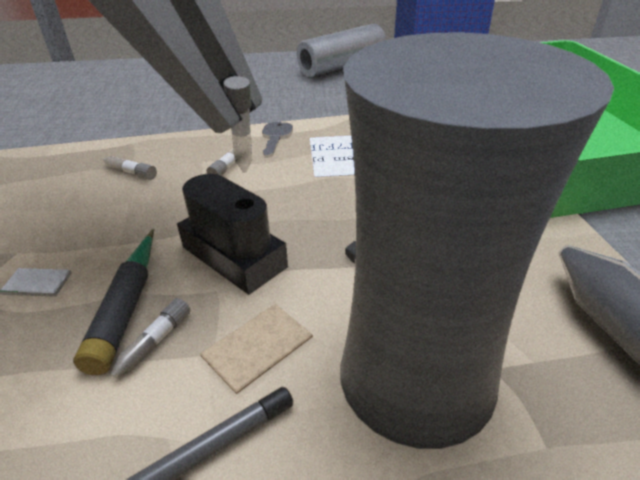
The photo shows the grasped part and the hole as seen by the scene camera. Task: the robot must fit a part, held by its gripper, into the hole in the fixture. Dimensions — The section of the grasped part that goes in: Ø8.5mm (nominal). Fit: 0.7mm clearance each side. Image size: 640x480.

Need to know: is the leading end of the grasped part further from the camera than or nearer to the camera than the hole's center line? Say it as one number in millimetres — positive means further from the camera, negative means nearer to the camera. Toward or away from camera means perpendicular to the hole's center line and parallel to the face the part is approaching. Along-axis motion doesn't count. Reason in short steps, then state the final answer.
Leading end at [244, 171], hole at [244, 203]
Gap along the axis ≈ 19.4 mm
Pushed straight in, it lands at [249, 205]
Its miss has a component of 1.9 px nearer to the camera
Scale that way ≈ 1.12 px/mm
Offset = 1.9 / 1.12 = 1.7 mm
So: -1.7

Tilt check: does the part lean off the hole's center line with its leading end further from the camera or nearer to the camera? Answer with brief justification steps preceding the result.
Leading end at [244, 171]
30 mm back along its center line: [239, 115]
If it were straight, that would be at [236, 112]
The difference has a component of 3.6 px nearer to the camera
At about 0.97 px/mm, that's 3.6 / 0.97 = 3.7 mm
Its upper end leans asin(3.7 / 30) = 7° that way, so its leading end points further from the camera
So: further

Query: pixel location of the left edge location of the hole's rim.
[234, 205]

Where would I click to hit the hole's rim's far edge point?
[243, 198]

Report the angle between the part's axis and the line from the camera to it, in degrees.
53°

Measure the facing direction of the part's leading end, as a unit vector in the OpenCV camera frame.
[-0.04, 0.70, 0.71]

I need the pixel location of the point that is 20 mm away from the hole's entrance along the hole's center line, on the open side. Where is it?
[239, 169]

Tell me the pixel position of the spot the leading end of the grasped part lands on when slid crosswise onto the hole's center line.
[239, 170]

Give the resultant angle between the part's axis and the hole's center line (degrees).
7°
